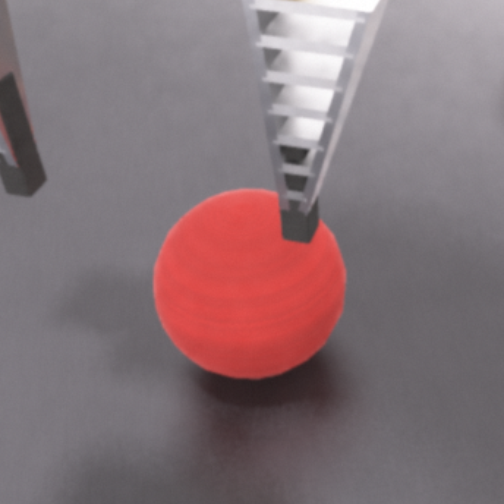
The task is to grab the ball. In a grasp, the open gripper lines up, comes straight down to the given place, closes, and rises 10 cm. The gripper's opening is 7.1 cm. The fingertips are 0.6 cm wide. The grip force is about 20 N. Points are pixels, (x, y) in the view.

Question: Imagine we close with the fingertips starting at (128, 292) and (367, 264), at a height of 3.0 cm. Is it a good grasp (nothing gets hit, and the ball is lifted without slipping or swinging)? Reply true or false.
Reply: true
